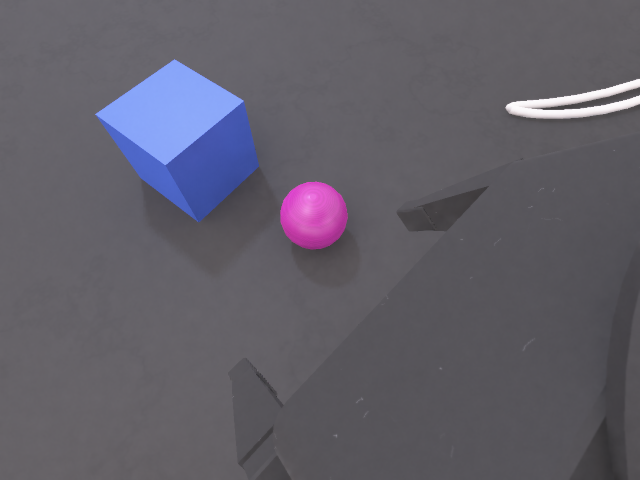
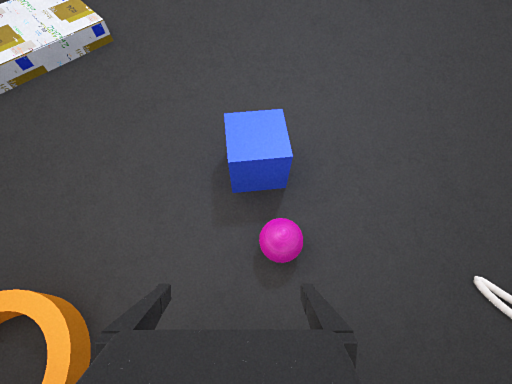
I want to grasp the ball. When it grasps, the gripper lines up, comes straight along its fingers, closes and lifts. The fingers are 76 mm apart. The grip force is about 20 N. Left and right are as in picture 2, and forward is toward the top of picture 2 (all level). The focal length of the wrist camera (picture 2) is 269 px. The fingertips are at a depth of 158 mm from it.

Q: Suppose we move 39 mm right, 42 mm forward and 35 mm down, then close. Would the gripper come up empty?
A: No.

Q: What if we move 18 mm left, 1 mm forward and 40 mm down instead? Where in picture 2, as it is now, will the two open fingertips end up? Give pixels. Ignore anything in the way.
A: (161, 297) and (267, 297)

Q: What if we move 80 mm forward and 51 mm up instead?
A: (168, 127) and (303, 128)

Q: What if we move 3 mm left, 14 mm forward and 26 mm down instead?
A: (179, 275) and (288, 275)

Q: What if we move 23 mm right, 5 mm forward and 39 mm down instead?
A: (218, 291) and (322, 291)

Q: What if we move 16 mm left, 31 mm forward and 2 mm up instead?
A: (152, 239) and (271, 239)

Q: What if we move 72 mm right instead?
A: (293, 292) and (421, 291)

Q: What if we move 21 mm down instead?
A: (180, 296) and (295, 296)
